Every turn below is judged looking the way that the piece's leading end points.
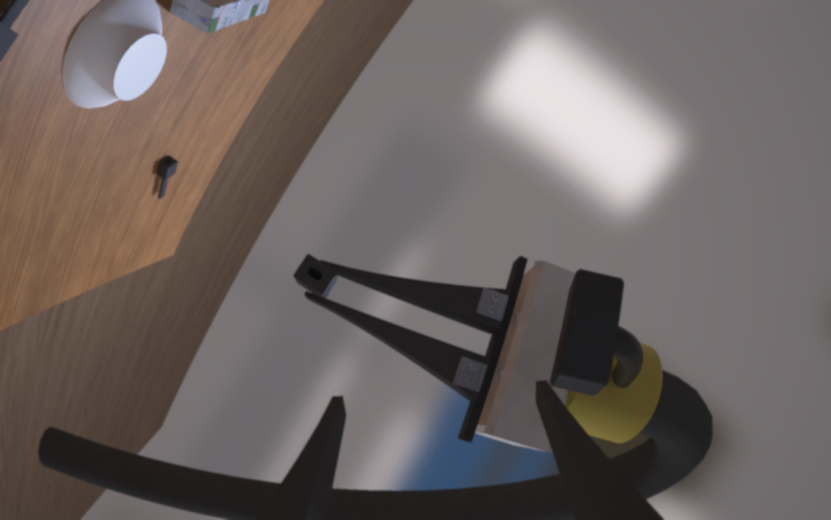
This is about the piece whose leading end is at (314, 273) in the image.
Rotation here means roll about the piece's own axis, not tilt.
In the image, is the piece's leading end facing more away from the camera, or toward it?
Toward
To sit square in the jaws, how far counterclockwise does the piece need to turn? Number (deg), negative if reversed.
-10
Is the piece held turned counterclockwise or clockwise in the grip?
Counterclockwise
